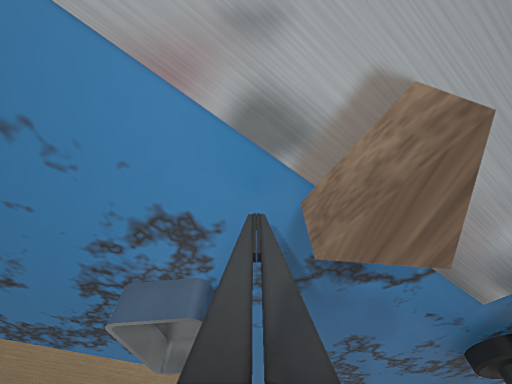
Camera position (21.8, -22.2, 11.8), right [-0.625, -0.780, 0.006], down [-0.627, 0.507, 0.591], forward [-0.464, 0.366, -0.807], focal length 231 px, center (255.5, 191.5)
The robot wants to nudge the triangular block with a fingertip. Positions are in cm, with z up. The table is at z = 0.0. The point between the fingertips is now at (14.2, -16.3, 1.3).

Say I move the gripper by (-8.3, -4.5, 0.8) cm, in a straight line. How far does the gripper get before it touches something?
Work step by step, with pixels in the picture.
Path of the gripper's tip: (256, 218) to (384, 265)
Height above the table: 1.3 cm to 2.1 cm
Nothing is in the way.
Answer: All the way

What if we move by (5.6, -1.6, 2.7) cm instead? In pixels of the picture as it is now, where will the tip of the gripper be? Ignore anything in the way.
(198, 162)

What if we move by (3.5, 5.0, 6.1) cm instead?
(109, 327)
